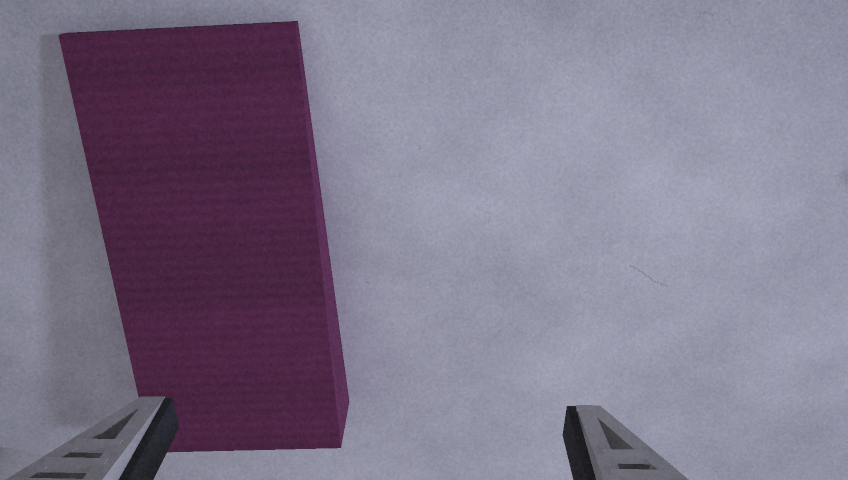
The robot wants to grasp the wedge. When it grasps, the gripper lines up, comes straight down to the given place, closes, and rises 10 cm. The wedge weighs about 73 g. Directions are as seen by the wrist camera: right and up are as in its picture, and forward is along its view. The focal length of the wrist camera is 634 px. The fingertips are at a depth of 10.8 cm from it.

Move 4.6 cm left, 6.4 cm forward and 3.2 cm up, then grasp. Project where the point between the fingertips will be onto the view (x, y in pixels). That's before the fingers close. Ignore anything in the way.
(218, 230)

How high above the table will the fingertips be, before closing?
0.7 cm

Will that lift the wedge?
Yes
